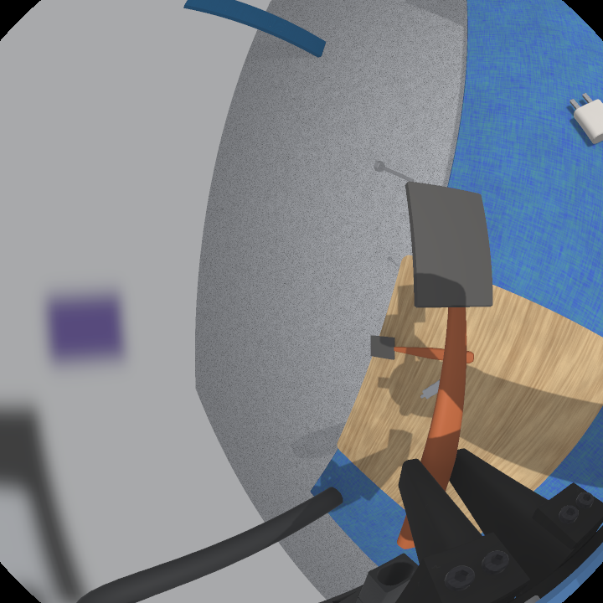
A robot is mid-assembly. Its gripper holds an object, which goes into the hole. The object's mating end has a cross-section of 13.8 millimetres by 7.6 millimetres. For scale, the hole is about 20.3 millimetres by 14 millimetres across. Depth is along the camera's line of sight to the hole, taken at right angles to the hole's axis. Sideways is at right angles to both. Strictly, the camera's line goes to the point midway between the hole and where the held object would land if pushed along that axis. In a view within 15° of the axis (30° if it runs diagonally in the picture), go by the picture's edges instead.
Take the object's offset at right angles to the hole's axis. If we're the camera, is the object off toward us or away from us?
away from us

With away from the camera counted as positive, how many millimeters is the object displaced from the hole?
4.4 mm

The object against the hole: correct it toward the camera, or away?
toward the camera

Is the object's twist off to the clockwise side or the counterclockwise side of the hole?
clockwise

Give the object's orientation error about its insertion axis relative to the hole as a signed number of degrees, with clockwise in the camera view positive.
23°

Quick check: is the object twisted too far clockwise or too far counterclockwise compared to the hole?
clockwise
